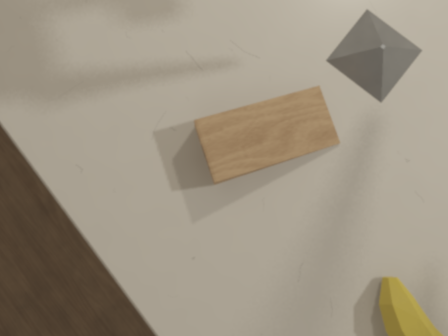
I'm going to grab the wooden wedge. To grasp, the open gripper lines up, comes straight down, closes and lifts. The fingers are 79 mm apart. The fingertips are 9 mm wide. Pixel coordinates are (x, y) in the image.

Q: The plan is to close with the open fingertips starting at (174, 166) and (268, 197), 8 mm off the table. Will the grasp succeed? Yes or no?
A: No
